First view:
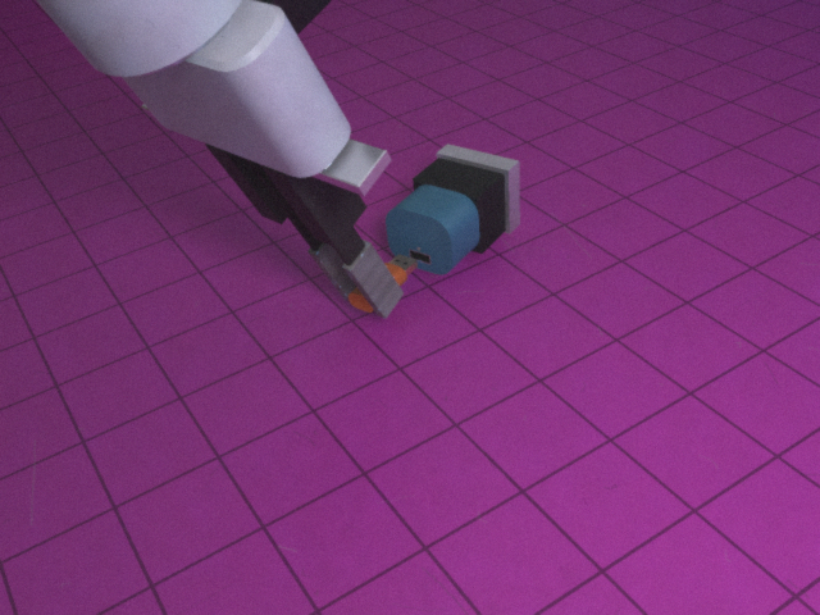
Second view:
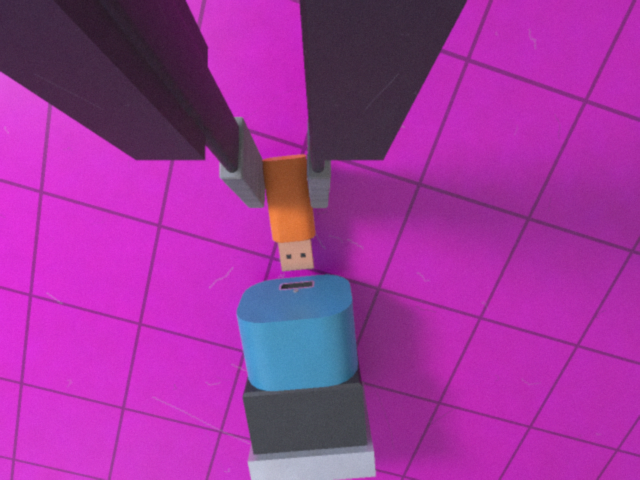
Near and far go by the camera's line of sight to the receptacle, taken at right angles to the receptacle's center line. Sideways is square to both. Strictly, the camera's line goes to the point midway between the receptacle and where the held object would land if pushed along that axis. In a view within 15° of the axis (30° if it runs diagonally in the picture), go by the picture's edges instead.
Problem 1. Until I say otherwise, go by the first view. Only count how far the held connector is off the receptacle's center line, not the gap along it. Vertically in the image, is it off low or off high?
High
